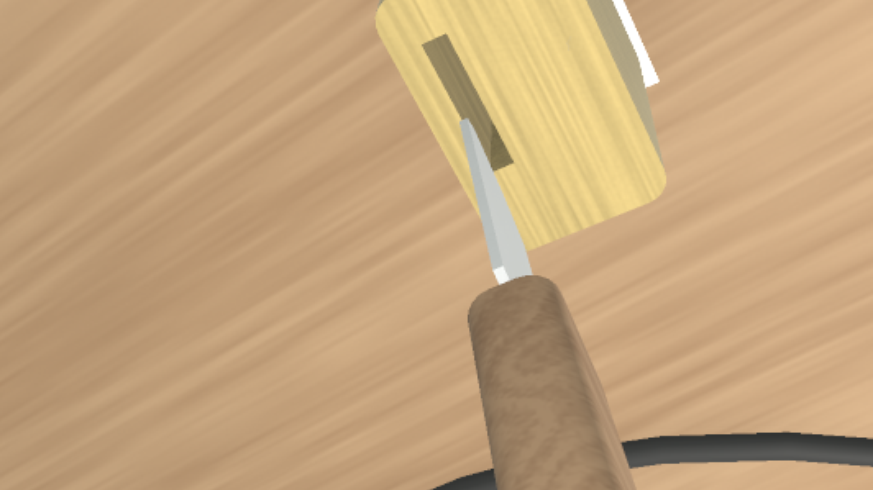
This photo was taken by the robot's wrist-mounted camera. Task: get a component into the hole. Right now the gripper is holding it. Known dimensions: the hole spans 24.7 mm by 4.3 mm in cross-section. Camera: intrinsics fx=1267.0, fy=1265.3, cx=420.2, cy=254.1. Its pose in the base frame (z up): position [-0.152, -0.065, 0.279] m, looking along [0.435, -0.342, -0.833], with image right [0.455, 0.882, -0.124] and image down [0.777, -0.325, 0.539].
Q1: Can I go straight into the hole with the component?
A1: Not yet. Tilt the component's back end 7° left and 4° farther from the camera, pivoting on its tip. Twist it 4° counterclockwise, as seen from its back end. Move the component 3 mm left. Then guide it straight in.
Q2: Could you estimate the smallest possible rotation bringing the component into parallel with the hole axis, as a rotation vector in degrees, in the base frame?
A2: [7, 0, 0]
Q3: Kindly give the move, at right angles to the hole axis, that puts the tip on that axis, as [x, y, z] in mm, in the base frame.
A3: [-1.5, -2.8, 0.2]
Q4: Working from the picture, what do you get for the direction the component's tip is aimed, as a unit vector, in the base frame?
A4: [0.00, -0.20, -0.98]
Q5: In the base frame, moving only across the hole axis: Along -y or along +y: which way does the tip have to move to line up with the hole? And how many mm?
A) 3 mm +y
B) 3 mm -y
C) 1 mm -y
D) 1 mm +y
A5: B
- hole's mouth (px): (468, 105)
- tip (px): (486, 162)
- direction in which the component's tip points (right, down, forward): [-0.06, -0.46, 0.89]
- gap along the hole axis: 20 mm
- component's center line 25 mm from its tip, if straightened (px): (484, 251)
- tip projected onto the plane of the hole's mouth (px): (488, 105)
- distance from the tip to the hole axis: 3 mm
